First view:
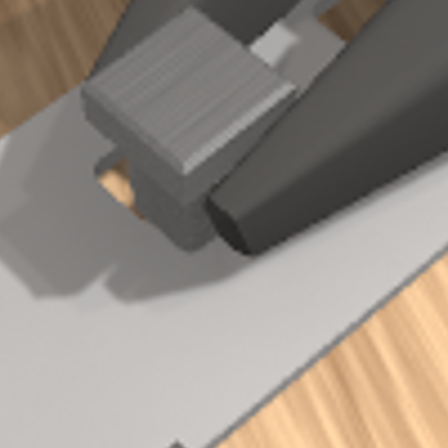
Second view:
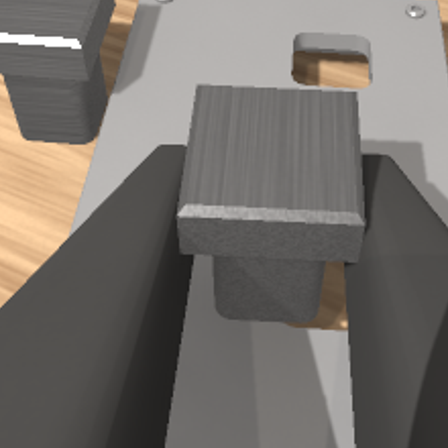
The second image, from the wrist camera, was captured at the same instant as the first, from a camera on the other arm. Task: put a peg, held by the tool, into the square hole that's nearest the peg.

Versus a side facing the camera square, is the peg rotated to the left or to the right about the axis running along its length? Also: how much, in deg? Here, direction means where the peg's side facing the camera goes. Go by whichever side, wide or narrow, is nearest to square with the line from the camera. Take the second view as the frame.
0°
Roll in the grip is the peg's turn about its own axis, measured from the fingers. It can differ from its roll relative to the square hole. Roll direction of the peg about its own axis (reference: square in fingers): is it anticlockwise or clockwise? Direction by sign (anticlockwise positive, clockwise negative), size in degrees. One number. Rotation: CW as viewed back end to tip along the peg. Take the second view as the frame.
0
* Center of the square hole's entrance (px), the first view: (153,170)
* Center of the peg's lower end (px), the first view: (192,200)
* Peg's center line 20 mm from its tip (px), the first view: (189,126)
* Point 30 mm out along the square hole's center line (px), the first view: (142,52)
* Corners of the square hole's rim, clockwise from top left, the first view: (86,168), (158,117), (220,172), (147,227)
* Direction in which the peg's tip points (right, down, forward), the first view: [0.08, 0.50, 0.86]
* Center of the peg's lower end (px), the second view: (268,274)
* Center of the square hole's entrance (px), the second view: (330,282)
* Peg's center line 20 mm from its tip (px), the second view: (271,194)
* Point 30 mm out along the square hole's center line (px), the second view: (350,155)
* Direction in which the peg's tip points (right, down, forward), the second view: [-0.02, 0.70, 0.71]
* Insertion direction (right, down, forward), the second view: [-0.02, 0.70, 0.72]
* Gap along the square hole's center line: 1.3 mm
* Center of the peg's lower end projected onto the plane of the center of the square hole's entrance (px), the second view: (268,279)
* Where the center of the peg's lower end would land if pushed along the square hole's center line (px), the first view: (192,205)
